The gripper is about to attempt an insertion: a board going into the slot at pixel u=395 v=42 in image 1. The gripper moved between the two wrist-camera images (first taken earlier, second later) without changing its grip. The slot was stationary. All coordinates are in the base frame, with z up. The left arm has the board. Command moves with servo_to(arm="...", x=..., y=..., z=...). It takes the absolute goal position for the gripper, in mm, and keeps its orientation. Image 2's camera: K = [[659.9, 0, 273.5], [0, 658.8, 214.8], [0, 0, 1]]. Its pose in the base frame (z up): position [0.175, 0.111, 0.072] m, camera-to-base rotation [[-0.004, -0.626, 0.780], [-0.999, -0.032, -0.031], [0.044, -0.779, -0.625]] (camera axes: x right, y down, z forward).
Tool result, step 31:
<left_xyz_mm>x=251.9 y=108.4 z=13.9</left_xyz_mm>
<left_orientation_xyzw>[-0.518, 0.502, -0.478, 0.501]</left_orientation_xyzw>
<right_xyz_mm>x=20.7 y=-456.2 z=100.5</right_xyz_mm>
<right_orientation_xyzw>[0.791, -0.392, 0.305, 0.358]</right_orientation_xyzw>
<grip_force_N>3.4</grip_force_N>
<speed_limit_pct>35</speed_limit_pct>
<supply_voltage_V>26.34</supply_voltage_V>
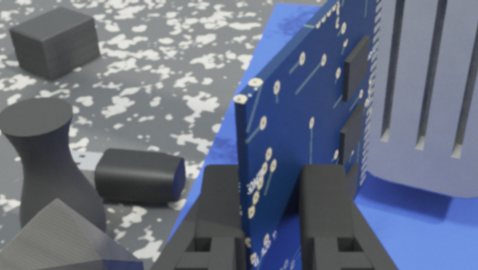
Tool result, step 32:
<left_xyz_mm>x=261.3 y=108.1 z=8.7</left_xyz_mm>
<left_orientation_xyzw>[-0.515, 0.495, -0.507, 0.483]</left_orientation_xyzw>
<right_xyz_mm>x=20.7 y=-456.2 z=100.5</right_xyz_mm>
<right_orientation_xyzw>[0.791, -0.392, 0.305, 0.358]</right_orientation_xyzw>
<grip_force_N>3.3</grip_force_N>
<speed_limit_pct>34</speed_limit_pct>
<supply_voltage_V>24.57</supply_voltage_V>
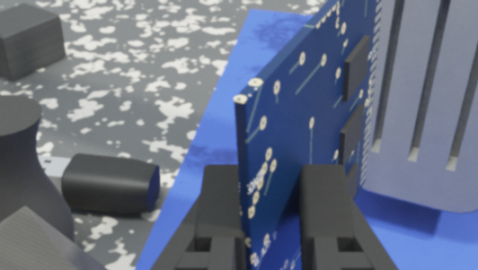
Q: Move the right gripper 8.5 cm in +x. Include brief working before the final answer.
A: Now at x=20.7 y=-456.2 z=100.5
Move by x=85.0 y=0.0 z=0.0
x: 20.7 + 85.0 = 105.7
y: -456.2 + 0.0 = -456.2
z: 100.5 + 0.0 = 100.5
Answer: servo_to(arm="right", x=105.7, y=-456.2, z=100.5)

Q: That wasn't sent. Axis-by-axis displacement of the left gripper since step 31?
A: x=9.4 y=-0.3 z=-5.2
